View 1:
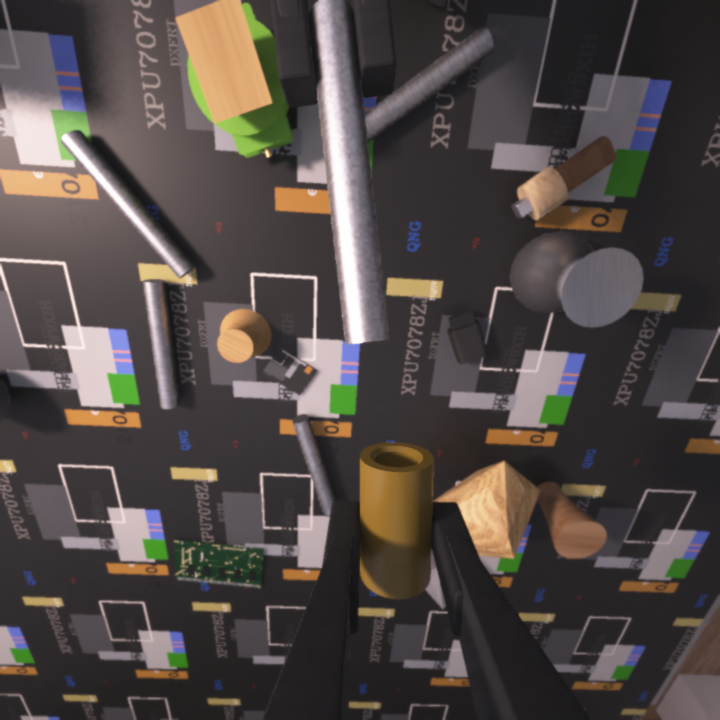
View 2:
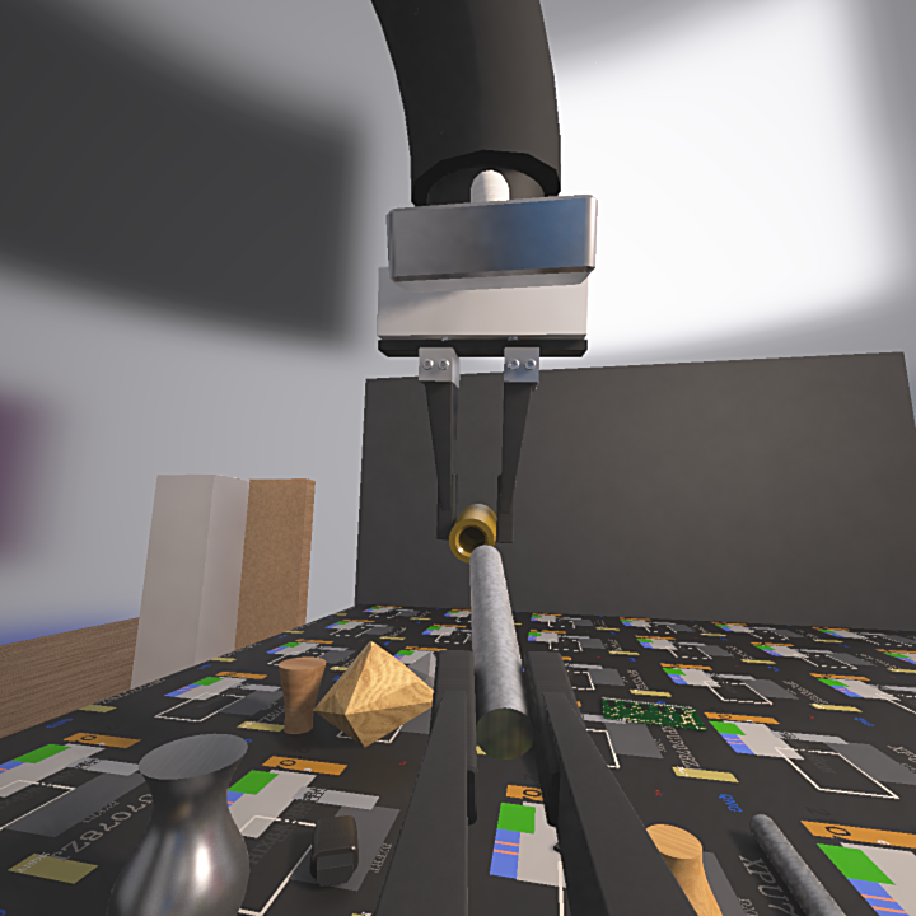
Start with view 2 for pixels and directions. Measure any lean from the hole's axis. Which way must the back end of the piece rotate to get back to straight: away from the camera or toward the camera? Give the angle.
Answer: Toward the camera, 4°
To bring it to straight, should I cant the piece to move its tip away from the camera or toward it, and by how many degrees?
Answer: Tip away from the camera, 4°
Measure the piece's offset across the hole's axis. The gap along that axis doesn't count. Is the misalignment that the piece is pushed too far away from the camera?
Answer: No
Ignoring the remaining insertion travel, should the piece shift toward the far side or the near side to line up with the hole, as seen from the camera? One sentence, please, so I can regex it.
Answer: It should shift toward the far side.
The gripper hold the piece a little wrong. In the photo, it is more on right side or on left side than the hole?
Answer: Right side
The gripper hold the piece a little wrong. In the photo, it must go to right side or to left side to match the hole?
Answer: Left side
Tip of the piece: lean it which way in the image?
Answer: Right
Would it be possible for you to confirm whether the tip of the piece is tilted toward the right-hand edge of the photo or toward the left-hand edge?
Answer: It is tilted toward the left-hand edge.
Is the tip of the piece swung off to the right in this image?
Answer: No.
